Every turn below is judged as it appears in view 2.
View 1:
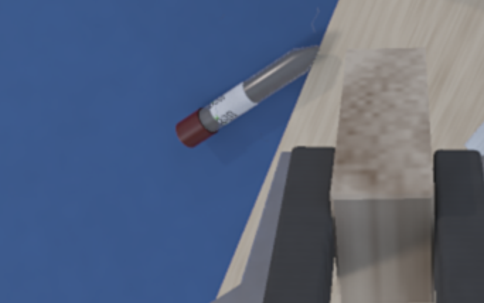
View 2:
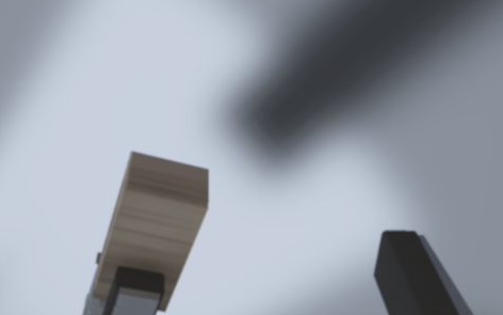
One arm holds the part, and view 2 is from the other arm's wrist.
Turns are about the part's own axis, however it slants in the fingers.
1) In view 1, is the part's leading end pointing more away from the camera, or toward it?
away
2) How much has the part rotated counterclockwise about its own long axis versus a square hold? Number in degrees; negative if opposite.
-3
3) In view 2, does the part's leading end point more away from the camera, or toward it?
toward
